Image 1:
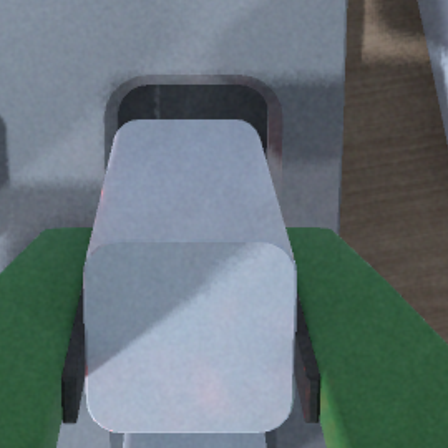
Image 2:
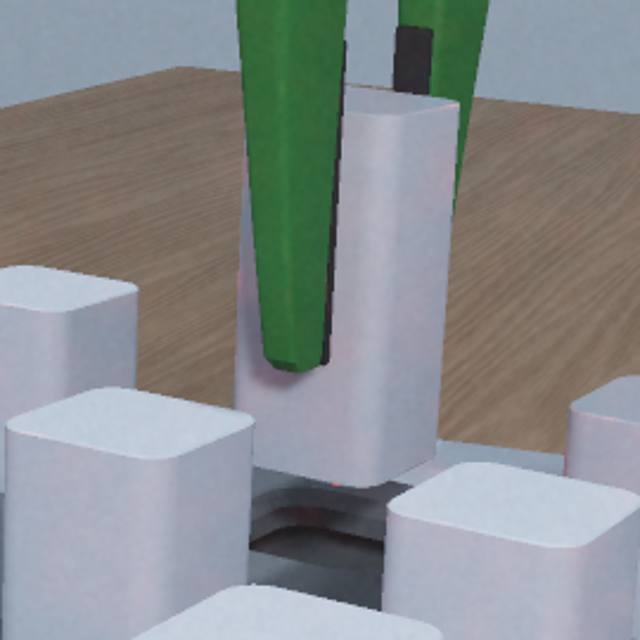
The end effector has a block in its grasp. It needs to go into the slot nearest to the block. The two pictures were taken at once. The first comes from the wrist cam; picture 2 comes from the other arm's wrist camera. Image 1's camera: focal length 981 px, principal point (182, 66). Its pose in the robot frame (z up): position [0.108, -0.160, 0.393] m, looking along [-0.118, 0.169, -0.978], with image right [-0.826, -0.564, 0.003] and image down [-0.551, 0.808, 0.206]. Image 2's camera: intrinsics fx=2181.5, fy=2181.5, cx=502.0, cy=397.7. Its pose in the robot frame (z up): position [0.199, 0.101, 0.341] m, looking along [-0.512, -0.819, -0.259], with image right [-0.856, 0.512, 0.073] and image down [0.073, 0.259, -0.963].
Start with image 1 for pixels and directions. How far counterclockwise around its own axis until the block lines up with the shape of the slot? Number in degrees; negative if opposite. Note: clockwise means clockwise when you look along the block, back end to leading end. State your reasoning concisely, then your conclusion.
Across its leading end, its midline runs from (114, 189) to (259, 189)
Matched to the slot, that would run from (114, 189) to (259, 189)
So it's rolled about 0°
Answer: 0
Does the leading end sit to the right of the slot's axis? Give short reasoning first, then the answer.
Leading end at (186, 189), slot at (193, 161)
Gap along the axis ≈ 9.4 mm
Pushed straight in, it lands at (186, 168)
Its miss has a component of 7.2 px left
Scale that way ≈ 6.79 px/mm
Offset = 7.2 / 6.79 = 1.1 mm
Answer: no
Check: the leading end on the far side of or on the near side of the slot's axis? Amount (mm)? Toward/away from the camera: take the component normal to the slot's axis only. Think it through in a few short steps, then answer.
Image 1: leading end at (186, 189), slot at (193, 161)
Image 2: leading end at (334, 456), slot at (327, 526)
Let g be the gap along the axis, d the offset away from image 1's camera, and s the offset to the right in image 1
s ≈ -1.1 mm
In image 1 it looks 3.8 mm out along the axis: 0.3 g + 0.95 d + 0.01 s = 3.8
In image 2 it looks 8.5 mm out along the axis: 0.95 g - 0.14 d + 0.29 s = 8.5
Solving: g = 9.4 mm, d = 1.0 mm
Answer: 1.0 mm to the far side
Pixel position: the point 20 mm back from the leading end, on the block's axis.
(188, 245)
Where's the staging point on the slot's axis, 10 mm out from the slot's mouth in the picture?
(194, 183)
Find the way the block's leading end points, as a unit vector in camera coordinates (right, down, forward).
[0.00, -0.21, 0.98]
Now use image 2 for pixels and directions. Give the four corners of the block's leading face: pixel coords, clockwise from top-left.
(219, 460), (303, 423), (445, 452), (369, 492)
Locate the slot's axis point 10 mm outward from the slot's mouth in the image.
(331, 448)
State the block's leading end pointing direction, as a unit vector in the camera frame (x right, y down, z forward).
[-0.07, 0.96, 0.26]
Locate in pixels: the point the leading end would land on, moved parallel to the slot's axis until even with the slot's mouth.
(330, 530)
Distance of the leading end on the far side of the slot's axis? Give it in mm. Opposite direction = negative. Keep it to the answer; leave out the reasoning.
-1.4
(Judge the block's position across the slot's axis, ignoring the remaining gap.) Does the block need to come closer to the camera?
No.
